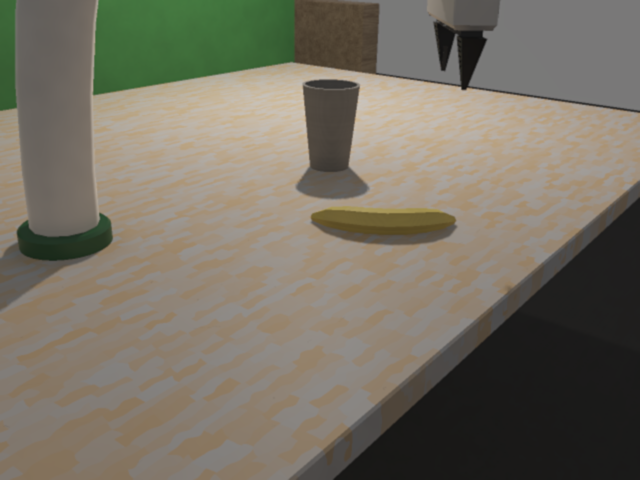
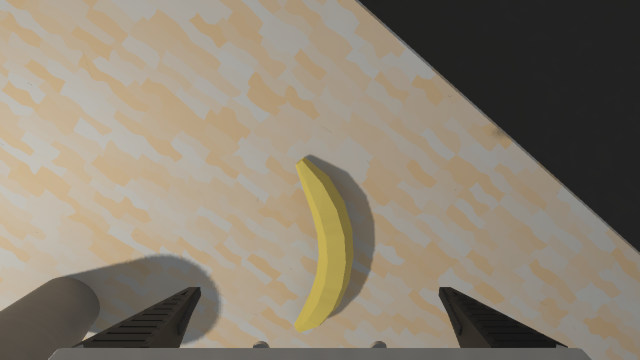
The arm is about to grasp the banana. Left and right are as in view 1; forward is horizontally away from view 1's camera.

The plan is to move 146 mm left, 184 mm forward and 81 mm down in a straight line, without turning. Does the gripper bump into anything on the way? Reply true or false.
true
